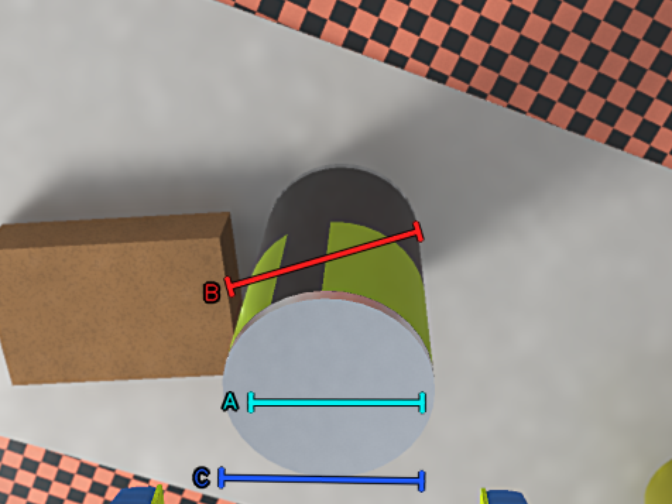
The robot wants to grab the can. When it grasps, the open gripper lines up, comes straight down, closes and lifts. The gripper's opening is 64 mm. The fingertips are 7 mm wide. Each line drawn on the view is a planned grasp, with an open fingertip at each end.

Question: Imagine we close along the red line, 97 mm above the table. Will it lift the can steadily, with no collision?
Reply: No.
